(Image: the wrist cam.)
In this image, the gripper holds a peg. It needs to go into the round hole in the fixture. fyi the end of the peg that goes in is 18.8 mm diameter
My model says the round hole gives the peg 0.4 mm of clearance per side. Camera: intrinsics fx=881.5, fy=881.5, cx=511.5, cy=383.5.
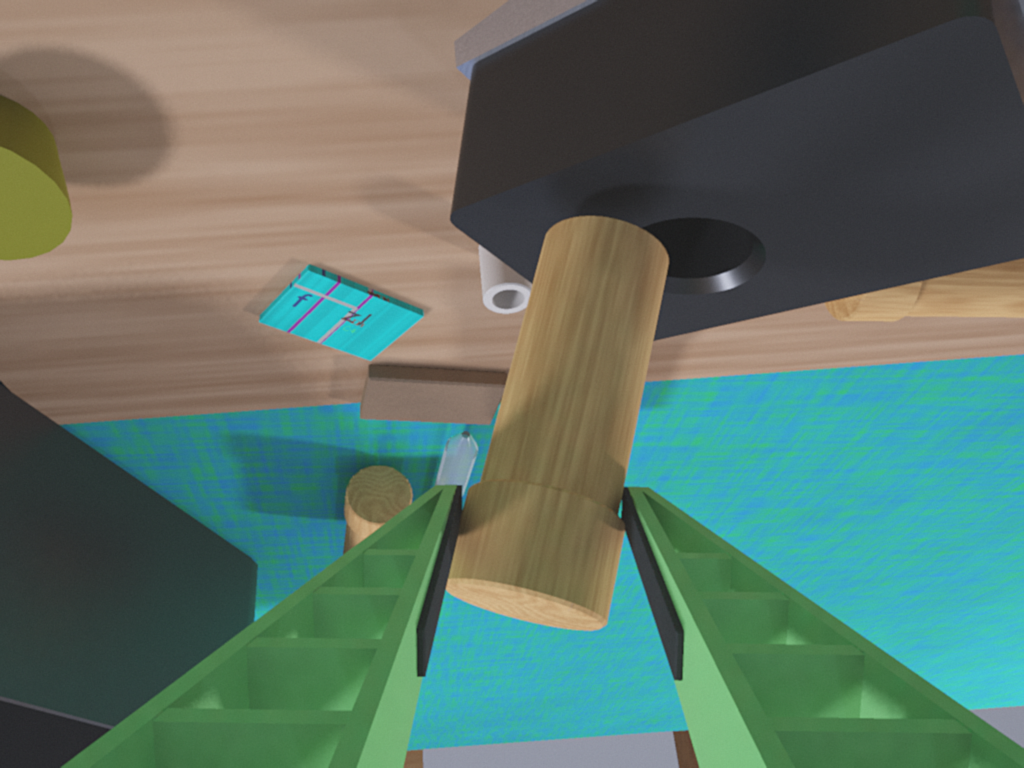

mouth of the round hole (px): (690, 258)
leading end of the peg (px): (605, 254)
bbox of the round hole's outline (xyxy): [629, 225, 752, 288]
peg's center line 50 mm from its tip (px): (529, 582)
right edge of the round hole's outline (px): (752, 260)
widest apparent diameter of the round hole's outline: 123 px
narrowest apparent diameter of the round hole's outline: 63 px
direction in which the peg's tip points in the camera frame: [0.24, -0.89, 0.38]
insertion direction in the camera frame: [0.10, -0.92, 0.39]
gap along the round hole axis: 6.3 mm
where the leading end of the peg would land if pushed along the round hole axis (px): (608, 218)
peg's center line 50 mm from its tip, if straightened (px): (583, 591)
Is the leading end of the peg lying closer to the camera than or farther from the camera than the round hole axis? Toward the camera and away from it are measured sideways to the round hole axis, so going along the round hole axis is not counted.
closer
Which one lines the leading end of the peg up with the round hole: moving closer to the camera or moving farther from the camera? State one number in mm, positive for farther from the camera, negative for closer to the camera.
11.2
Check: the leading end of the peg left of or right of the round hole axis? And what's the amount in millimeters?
left, 13.0 mm
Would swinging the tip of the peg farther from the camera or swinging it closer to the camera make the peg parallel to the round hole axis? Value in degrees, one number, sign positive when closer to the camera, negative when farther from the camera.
1
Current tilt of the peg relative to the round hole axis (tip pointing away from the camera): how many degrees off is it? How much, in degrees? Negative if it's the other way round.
1
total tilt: 8 degrees
